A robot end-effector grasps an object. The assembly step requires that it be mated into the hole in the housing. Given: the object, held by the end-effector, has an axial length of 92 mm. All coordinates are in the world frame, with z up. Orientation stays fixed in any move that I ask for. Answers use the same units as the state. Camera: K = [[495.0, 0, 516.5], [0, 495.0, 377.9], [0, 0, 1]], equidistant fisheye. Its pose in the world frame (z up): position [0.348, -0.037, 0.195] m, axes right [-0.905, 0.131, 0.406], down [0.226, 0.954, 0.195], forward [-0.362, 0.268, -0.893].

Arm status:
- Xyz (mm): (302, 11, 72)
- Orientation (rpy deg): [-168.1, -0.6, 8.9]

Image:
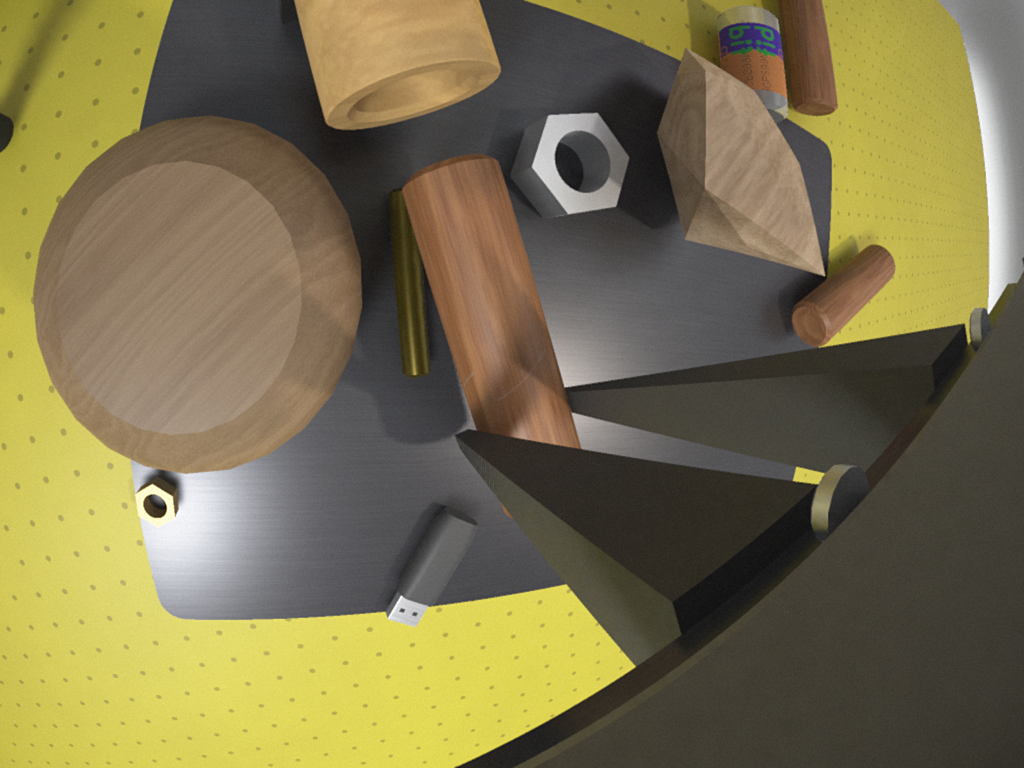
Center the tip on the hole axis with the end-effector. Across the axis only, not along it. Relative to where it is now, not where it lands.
(5, 1, 7)
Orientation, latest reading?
[-168.1, -0.6, 8.9]
